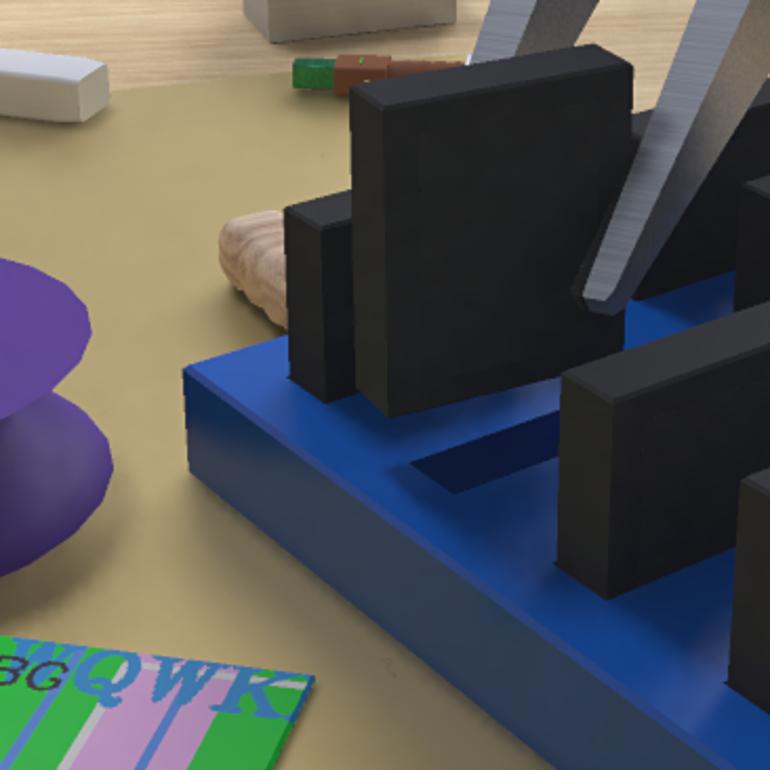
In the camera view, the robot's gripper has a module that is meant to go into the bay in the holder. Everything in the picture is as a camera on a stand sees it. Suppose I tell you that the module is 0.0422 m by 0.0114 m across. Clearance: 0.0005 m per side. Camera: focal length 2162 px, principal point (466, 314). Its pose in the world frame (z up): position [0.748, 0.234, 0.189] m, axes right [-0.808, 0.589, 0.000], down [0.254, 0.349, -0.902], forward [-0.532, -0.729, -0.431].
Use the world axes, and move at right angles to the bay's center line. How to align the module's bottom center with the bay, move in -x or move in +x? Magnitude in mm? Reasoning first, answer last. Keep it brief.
Move right ≈ 8.0 mm, along [-0.79, 0.61, 0.00]
Move away from the camera ≈ -1.2 mm, along [-0.61, -0.79, 0.00]
x: 8.0 × -0.79 + -1.2 × -0.61 = -5.6 mm
=> -x, 5.6 mm
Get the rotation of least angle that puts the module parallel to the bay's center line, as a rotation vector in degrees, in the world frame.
[0, 0, 0]
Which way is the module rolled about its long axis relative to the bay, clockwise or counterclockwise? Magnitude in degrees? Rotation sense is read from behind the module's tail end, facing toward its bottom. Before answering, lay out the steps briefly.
Across its bottom, its midline runs from (375, 404) to (602, 349)
Matched to the bay, that would run from (384, 412) to (591, 343)
So it's rolled about 8° clockwise
=> Clockwise, 8 degrees
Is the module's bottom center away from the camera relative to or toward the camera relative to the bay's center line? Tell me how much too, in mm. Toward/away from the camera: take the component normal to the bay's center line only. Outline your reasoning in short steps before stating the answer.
Bottom at (491, 376), bay at (540, 439)
Gap along the axis ≈ 10.6 mm
Pushed straight in, it lands at (491, 435)
Its miss has a component of 3.5 px away from the camera
Scale that way ≈ 3.0 px/mm
Offset = 3.5 / 3.0 = 1.2 mm
=> Away, 1.2 mm
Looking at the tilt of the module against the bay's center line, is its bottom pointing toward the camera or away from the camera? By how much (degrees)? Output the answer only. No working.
0 degrees
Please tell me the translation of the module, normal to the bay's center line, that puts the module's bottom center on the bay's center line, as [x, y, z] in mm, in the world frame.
[-5.6, 5.8, 0.0]
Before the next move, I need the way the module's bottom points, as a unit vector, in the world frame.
[0.00, 0.00, -1.00]
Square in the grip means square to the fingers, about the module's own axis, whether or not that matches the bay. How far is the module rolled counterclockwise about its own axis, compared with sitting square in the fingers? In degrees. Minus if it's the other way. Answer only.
-31
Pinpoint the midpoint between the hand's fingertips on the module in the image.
(507, 288)
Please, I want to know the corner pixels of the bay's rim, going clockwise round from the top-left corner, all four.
(408, 462), (619, 388), (667, 416), (454, 494)
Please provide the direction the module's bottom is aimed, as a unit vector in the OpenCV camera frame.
[0.00, 0.90, 0.43]
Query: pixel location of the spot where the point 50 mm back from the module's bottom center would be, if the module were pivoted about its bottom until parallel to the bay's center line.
(493, 78)
